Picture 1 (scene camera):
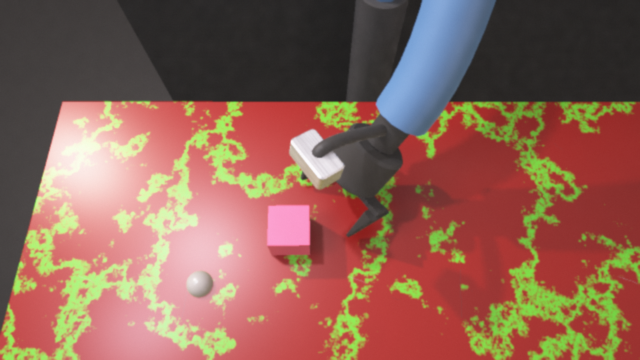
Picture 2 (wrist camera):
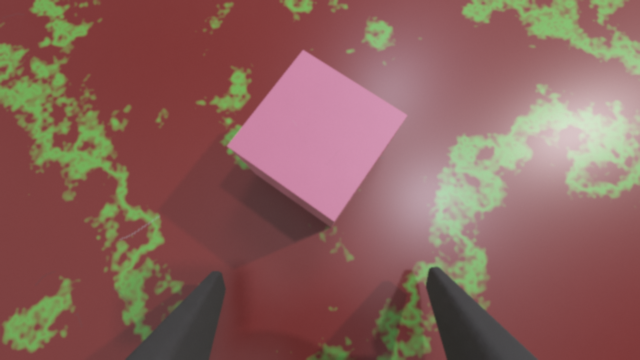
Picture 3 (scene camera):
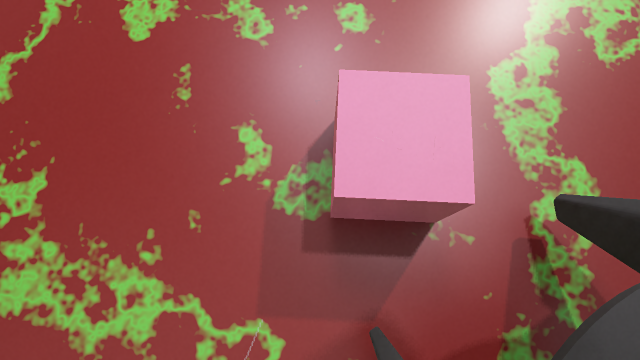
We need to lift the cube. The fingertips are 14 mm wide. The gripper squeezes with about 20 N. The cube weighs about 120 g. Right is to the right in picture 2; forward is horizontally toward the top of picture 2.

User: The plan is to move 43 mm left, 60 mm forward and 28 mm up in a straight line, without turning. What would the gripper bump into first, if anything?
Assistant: The cube
